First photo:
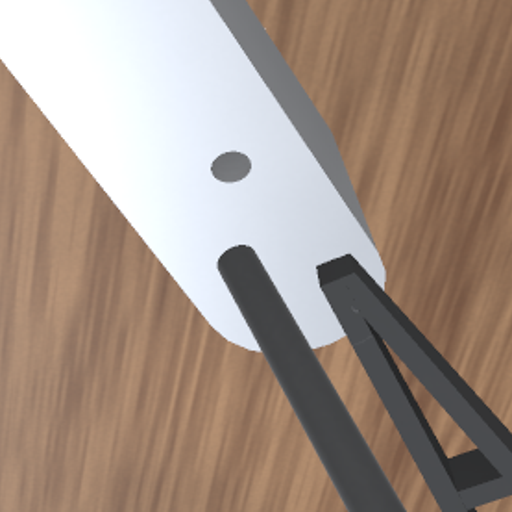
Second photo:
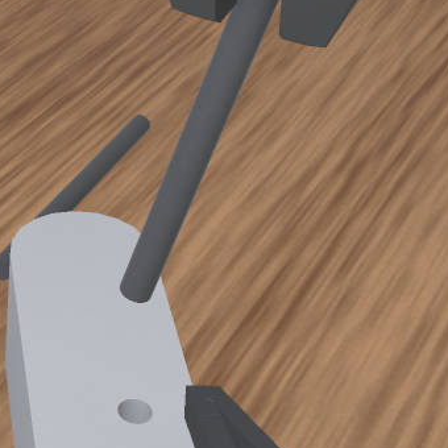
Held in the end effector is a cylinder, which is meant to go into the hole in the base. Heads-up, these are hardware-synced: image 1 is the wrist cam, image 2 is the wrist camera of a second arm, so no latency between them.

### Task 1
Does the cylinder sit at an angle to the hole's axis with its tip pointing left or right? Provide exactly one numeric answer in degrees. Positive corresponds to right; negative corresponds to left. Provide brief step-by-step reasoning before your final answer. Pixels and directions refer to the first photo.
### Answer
Tip at [236, 260]
20 mm back along its center line: [327, 423]
If it were straight, that would be at [278, 429]
The difference has a component of 48.9 px right
At about 11.89 px/mm, that's 48.9 / 11.89 = 4.1 mm
Its tail end leans asin(4.1 / 20) = 12° that way, so its tip points left
=> -12

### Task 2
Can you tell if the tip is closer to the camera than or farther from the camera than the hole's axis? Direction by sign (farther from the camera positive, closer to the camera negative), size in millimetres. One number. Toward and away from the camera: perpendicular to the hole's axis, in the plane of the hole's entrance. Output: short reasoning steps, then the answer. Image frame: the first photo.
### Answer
The first photo: tip at [236, 260], hole at [231, 167]
The second photo: tip at [135, 290], hole at [135, 411]
Let g be the gap along the axis, d the offset away from the first photo's camera, and s the offset to the right in the first photo
s ≈ -1.9 mm
In the first photo it looks 8.9 mm out along the axis: 0.66 g + 0.75 d + 0.01 s = 8.9
In the second photo it looks 14.4 mm out along the axis: 0.72 g - 0.7 d - 0.03 s = 14.4
Solving: g = 17.0 mm, d = -3.0 mm
=> -3.0

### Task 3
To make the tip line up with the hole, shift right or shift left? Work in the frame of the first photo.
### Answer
Right
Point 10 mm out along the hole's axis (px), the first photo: [248, 230]
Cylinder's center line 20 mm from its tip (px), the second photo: [186, 168]
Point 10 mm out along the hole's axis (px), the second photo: [142, 352]
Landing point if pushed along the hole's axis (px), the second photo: [123, 391]
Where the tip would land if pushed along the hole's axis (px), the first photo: [208, 149]
